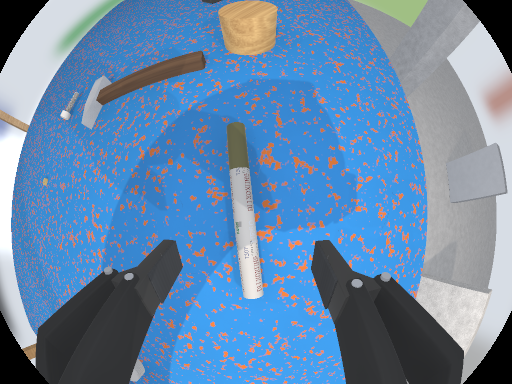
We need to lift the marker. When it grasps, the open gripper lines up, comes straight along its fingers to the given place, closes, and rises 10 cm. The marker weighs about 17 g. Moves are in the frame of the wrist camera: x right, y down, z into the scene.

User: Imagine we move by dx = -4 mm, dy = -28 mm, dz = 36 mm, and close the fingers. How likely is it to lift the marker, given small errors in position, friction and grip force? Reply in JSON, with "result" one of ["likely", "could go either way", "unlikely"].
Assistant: {"result": "likely"}

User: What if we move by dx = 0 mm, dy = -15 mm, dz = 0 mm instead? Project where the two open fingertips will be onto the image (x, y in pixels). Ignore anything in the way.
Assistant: [177, 230] and [314, 230]

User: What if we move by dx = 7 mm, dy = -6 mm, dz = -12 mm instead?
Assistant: [181, 251] and [332, 250]

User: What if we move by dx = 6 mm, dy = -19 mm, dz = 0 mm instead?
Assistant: [186, 224] and [324, 223]

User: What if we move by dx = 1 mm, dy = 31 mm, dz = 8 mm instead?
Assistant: [190, 290] and [306, 292]

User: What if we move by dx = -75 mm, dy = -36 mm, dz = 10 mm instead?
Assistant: [106, 194] and [189, 193]
